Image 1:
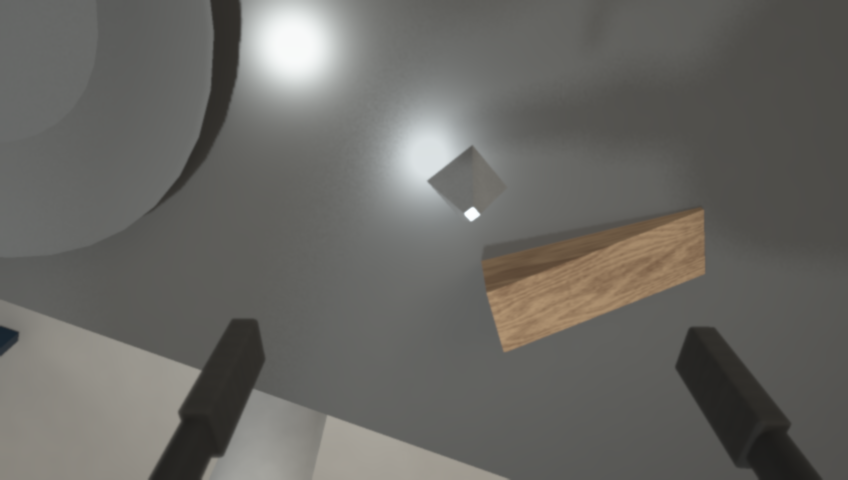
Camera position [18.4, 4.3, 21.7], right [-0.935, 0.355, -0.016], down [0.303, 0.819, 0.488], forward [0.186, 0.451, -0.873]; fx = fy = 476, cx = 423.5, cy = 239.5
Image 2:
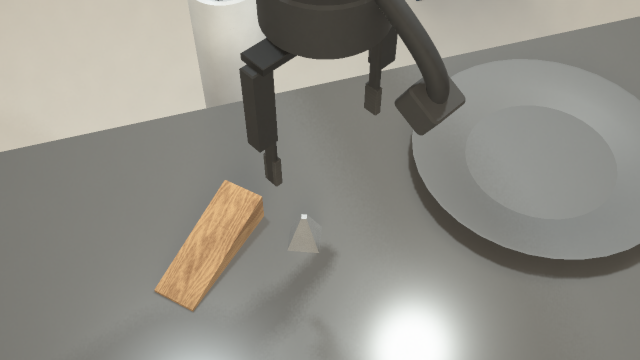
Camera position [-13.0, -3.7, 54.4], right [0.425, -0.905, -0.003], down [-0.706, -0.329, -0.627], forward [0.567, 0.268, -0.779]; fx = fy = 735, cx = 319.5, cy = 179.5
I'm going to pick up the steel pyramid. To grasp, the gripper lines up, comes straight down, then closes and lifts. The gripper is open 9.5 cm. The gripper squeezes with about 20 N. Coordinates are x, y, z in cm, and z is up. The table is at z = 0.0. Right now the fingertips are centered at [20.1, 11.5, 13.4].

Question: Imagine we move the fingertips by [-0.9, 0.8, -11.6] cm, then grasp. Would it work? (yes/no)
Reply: no

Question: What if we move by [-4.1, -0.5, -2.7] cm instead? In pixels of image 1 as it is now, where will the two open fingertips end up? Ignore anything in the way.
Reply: [425, 211] and [798, 217]

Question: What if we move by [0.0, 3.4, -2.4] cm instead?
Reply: [343, 367] and [657, 373]

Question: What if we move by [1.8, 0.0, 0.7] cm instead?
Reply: [180, 382] and [609, 391]

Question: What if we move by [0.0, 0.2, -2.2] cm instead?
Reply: [291, 290] and [644, 296]
